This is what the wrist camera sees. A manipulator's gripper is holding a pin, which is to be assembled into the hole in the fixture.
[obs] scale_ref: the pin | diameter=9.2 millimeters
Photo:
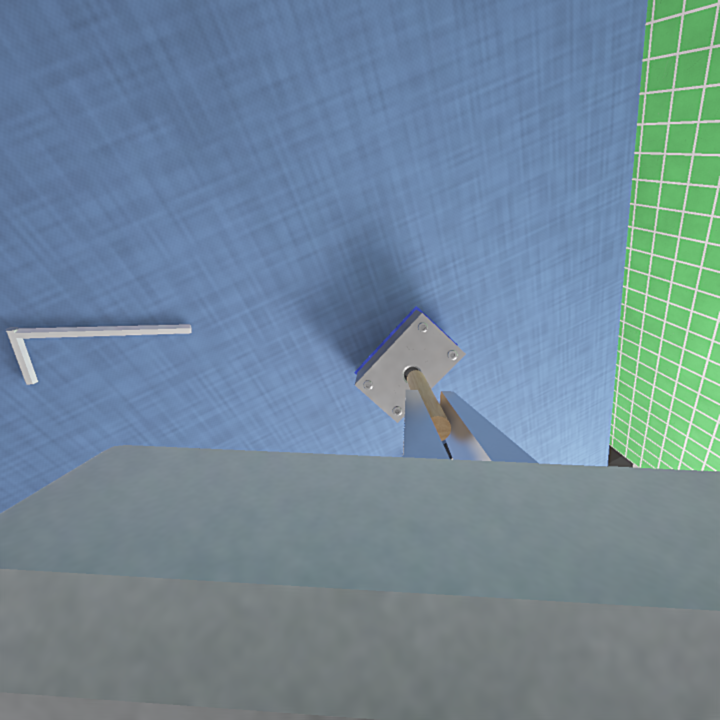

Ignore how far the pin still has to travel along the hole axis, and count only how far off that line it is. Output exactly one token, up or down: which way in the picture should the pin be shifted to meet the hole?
down
